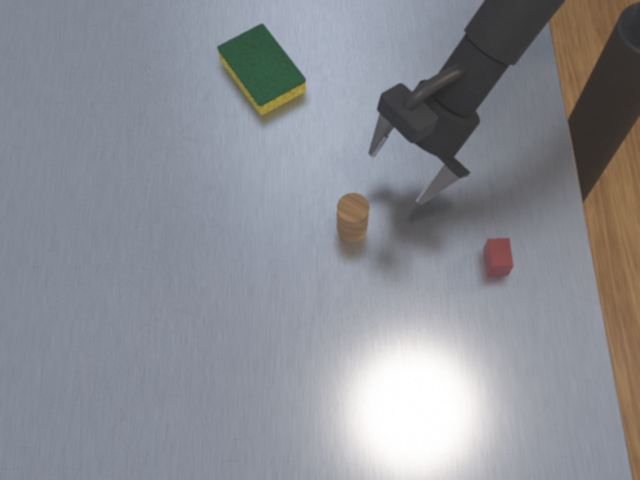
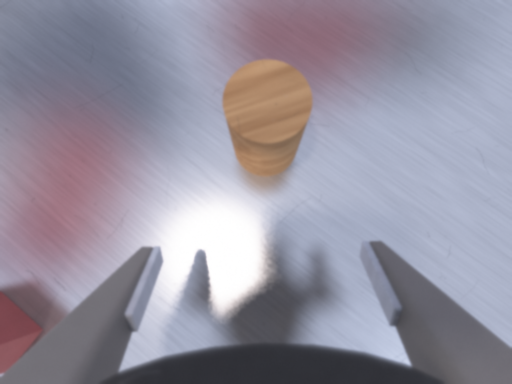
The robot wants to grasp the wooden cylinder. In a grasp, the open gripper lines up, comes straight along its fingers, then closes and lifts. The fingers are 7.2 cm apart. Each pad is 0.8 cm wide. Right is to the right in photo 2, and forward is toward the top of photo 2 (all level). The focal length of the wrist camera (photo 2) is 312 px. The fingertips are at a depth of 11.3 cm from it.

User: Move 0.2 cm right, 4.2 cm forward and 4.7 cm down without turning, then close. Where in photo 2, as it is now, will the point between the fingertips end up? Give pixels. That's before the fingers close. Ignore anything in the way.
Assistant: (265, 171)

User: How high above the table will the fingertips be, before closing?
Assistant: 0.9 cm

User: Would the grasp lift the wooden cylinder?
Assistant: No.
